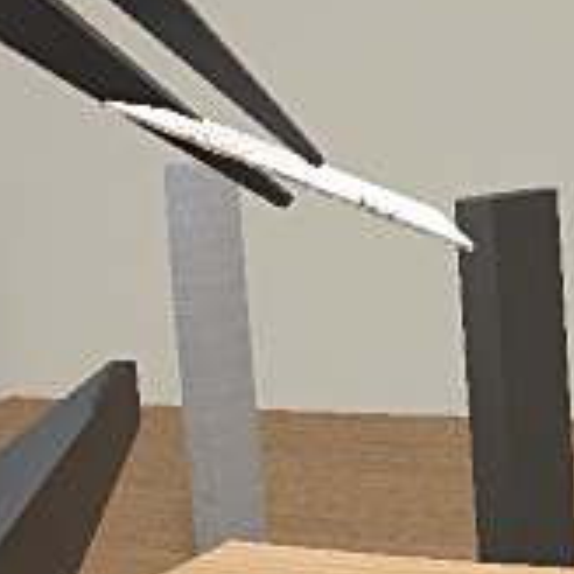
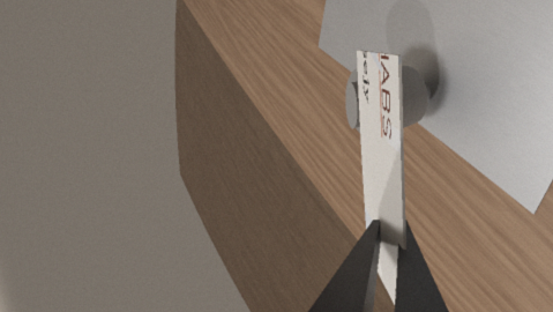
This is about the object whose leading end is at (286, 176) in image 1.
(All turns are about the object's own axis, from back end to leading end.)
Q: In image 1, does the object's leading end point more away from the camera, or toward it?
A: Toward

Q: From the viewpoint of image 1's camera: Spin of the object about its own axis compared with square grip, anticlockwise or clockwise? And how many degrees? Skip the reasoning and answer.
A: Anticlockwise, 18 degrees

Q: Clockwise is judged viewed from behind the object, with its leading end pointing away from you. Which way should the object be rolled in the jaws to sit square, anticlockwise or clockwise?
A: Anticlockwise

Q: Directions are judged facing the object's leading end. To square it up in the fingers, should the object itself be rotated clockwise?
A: Yes
